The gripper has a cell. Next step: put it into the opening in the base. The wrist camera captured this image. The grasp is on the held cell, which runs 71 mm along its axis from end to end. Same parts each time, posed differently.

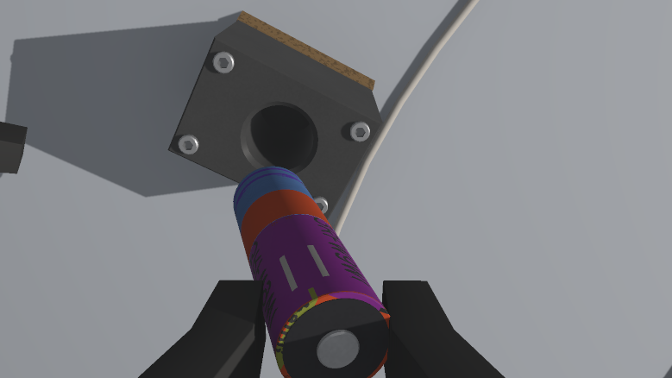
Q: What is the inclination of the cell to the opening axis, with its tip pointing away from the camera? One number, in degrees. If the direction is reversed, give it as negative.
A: 5
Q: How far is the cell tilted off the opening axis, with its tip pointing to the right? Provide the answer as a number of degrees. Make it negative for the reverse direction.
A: -14
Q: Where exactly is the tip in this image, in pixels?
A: (270,201)
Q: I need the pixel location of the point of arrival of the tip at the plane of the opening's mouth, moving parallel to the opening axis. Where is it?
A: (278,165)
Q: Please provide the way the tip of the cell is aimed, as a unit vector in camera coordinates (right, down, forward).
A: [-0.25, -0.38, 0.89]

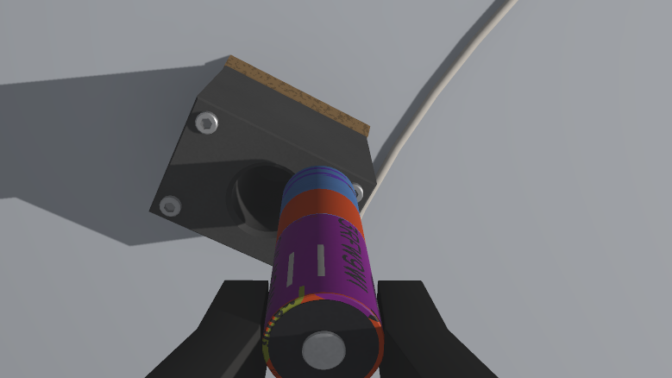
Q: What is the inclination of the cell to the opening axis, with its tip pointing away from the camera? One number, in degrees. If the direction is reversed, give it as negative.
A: 2
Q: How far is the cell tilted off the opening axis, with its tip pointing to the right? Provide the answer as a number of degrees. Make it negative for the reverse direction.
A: -1
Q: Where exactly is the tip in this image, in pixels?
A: (319,200)
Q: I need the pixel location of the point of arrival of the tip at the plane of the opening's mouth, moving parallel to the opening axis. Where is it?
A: (319,186)
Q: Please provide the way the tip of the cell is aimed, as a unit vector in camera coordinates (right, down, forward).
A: [-0.02, -0.39, 0.92]

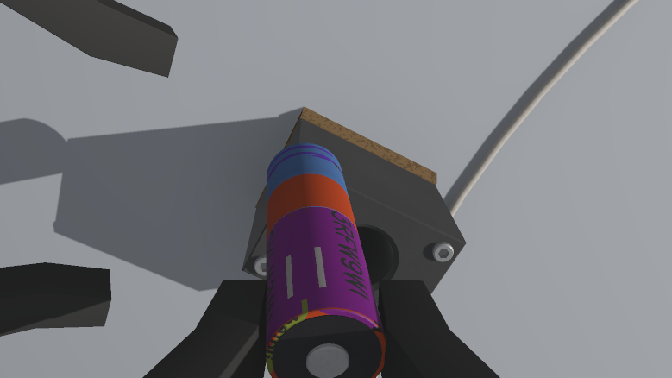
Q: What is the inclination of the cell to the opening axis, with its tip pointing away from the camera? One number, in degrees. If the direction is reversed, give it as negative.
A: -6
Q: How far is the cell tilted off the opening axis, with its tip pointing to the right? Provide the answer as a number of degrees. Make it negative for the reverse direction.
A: -4
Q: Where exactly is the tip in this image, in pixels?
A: (304,177)
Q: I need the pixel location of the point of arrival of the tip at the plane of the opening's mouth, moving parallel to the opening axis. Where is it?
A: (304,168)
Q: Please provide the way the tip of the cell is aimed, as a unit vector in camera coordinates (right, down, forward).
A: [-0.09, -0.50, 0.86]

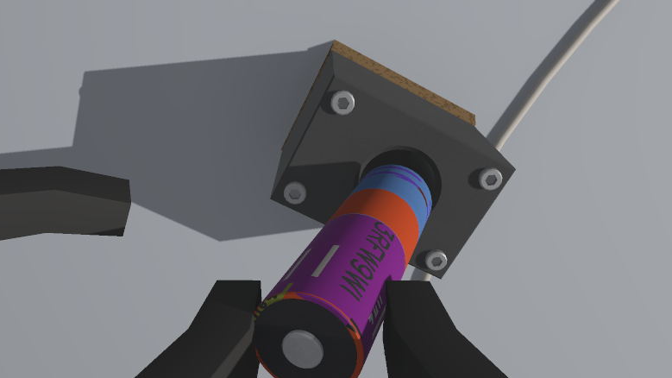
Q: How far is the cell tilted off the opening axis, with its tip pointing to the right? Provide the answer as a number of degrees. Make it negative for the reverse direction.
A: 18
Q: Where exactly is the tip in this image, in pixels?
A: (394,200)
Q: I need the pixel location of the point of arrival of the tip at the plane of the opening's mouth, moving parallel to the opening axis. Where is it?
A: (392,192)
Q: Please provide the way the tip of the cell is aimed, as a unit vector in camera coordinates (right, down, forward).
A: [0.33, -0.39, 0.86]

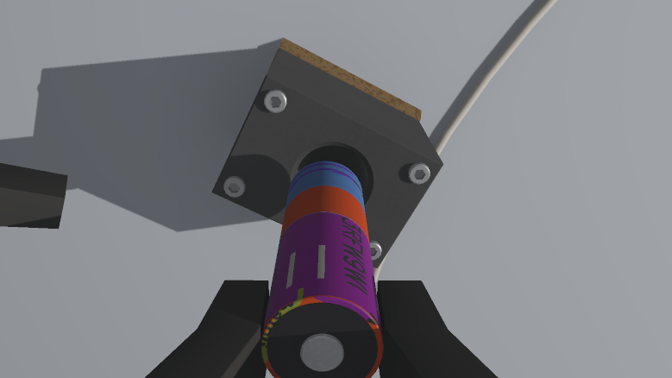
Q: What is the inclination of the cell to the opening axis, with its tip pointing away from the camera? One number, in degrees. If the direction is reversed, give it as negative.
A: 0
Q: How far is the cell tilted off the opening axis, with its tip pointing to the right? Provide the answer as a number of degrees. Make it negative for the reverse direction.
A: 0
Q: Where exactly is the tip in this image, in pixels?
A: (325,195)
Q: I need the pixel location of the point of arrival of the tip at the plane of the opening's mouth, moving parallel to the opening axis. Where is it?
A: (325,181)
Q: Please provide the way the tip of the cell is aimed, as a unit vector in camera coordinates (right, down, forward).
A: [0.01, -0.41, 0.91]

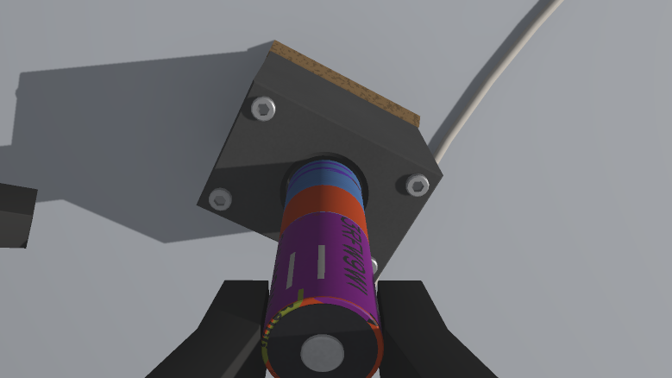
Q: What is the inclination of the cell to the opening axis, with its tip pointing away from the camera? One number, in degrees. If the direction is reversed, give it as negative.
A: 0
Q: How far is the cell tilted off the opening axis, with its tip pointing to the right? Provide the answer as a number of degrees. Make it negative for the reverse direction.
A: 0
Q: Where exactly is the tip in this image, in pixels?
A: (324,194)
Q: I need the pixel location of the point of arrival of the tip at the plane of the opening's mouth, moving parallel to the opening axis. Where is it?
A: (324,194)
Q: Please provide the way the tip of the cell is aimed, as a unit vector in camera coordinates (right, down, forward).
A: [0.00, -0.42, 0.91]

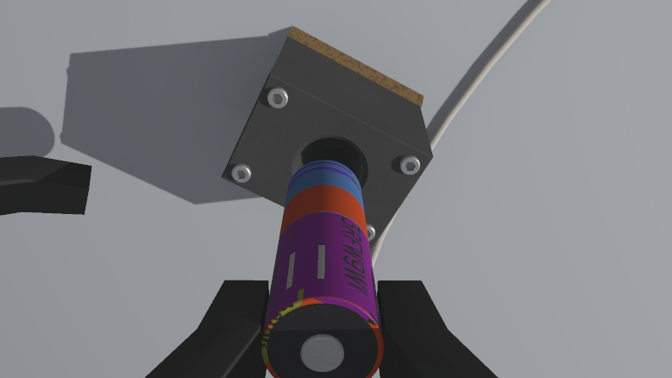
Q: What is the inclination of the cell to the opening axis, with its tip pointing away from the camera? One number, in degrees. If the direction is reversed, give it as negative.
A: 6
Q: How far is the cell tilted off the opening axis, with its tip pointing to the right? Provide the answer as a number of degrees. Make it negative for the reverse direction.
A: -3
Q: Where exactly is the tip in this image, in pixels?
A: (324,194)
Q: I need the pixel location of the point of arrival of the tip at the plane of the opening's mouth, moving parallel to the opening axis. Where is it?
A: (329,155)
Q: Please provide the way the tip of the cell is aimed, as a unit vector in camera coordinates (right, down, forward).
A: [0.00, -0.42, 0.91]

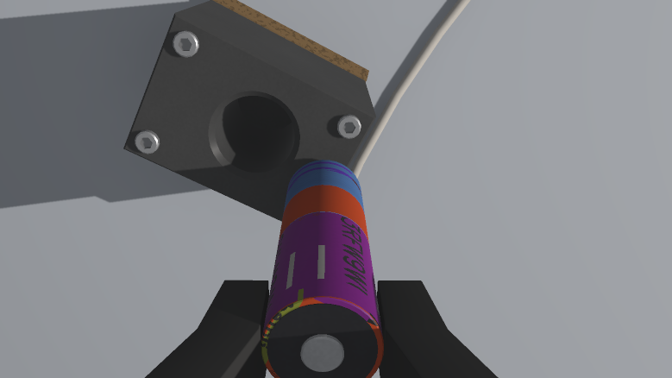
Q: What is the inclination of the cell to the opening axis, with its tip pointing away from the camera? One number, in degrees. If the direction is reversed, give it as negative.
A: 0
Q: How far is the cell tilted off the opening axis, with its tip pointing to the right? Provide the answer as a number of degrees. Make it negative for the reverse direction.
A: 0
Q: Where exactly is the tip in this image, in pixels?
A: (324,194)
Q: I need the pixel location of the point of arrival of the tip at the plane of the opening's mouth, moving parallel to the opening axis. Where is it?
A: (324,191)
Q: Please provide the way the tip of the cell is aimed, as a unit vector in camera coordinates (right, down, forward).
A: [0.00, -0.42, 0.91]
